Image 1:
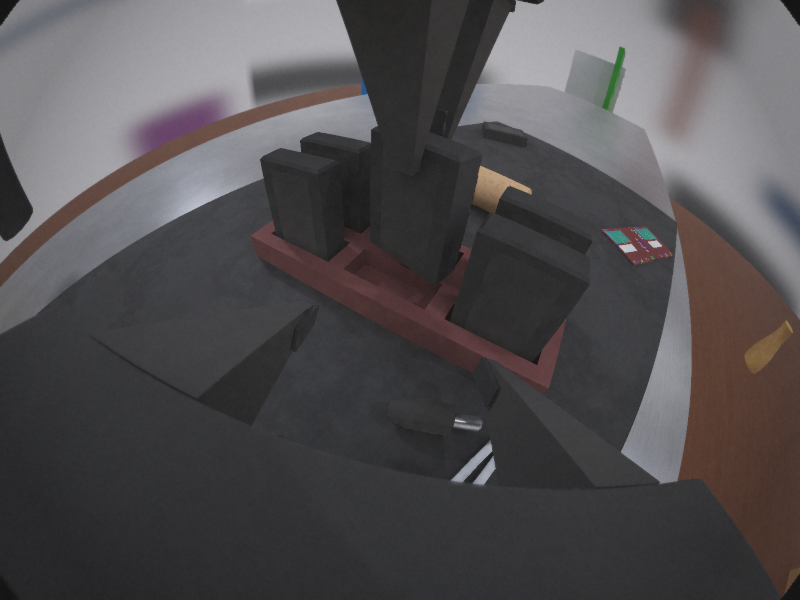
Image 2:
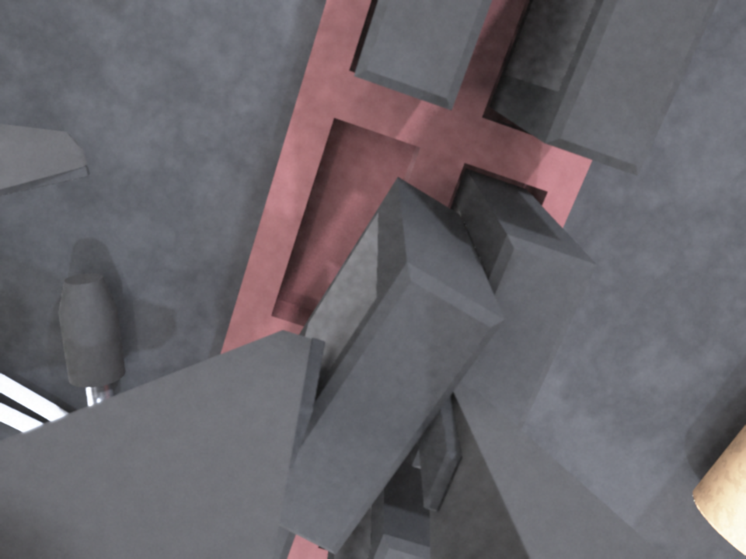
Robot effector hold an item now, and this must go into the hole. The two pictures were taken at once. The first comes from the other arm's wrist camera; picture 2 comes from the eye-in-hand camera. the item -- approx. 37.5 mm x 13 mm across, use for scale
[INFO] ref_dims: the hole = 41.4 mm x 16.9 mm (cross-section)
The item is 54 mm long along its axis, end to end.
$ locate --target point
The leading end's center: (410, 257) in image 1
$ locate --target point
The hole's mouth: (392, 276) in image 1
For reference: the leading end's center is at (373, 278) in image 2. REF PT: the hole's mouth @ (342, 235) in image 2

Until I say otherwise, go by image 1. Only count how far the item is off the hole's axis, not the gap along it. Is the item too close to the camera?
No.
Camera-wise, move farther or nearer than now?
Nearer
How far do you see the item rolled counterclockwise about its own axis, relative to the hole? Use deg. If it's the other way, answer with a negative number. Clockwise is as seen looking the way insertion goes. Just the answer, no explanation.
-13
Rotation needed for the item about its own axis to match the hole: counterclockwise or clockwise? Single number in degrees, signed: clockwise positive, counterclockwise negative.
-13
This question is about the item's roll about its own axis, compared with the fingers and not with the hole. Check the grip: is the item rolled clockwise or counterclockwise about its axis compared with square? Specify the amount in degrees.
13° clockwise
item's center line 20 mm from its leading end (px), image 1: (414, 219)
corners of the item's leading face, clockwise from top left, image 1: (374, 243), (390, 234), (449, 272), (434, 284)
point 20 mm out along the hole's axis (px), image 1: (394, 240)
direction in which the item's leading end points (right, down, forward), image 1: [-0.06, 0.65, 0.76]
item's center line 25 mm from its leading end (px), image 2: (372, 329)
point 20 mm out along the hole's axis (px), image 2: (336, 265)
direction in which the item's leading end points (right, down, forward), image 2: [0.01, -0.31, 0.95]
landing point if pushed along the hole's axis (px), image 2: (374, 266)
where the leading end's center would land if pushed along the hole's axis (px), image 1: (408, 269)
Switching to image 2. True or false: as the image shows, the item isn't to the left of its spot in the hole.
True
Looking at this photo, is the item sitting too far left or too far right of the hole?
It's sitting too far right.
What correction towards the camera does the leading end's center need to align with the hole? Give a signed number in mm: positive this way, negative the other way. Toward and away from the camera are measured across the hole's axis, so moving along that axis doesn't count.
5.6
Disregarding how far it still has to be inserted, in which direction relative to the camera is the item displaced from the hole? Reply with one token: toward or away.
away
